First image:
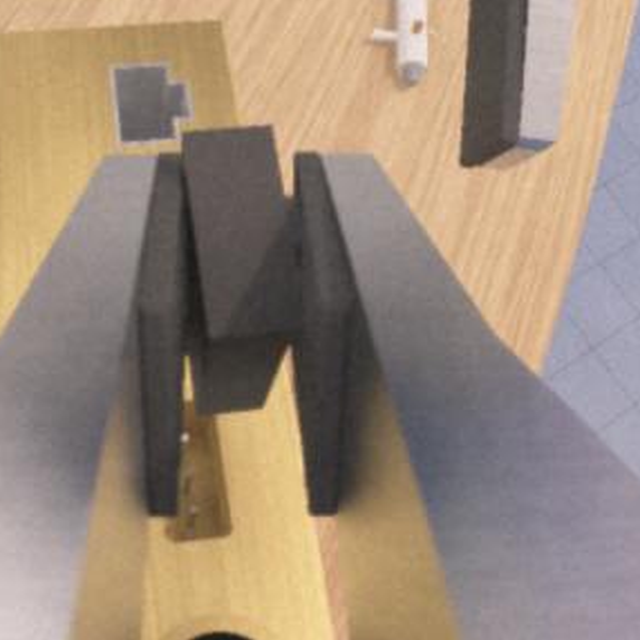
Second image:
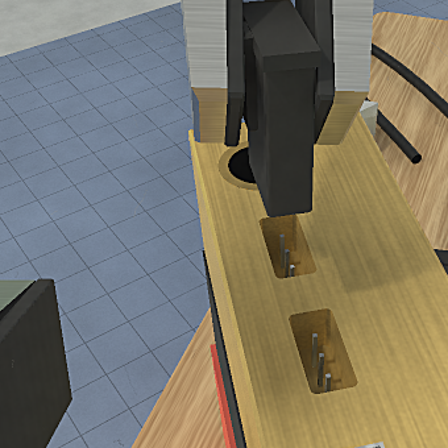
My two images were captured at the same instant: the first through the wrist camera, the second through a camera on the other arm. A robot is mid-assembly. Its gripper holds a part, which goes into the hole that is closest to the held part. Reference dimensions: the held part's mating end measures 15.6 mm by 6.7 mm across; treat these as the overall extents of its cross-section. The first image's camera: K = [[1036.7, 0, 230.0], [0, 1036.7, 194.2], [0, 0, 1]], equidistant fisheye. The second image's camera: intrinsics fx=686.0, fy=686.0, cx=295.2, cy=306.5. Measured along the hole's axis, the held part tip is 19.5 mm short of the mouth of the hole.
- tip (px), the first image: (219, 336)
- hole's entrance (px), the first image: (190, 469)
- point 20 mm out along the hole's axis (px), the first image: (202, 410)
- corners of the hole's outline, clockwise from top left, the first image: (148, 403), (213, 397), (234, 536), (165, 544)
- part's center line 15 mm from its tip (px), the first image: (232, 276)
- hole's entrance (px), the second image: (286, 244)
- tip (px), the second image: (279, 186)
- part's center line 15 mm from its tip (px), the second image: (277, 95)
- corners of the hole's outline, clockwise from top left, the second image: (258, 218), (296, 212), (318, 272), (276, 279)
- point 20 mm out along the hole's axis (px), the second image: (285, 153)
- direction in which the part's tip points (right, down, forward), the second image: [-0.01, 0.71, 0.70]
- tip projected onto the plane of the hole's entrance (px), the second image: (281, 275)
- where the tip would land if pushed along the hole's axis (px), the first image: (205, 404)
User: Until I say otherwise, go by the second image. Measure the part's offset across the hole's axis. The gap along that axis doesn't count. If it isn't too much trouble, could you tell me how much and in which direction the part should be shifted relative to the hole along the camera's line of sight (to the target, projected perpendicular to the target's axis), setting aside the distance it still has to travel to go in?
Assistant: 8 mm away from the camera
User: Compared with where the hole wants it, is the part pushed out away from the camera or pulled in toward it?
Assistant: Pulled in
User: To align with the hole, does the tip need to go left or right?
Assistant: right
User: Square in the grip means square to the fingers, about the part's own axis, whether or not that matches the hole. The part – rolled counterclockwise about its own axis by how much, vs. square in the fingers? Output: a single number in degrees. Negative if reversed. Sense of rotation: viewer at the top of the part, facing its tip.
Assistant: 8
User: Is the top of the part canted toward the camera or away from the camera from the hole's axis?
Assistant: away
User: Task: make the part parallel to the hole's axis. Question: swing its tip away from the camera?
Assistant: yes
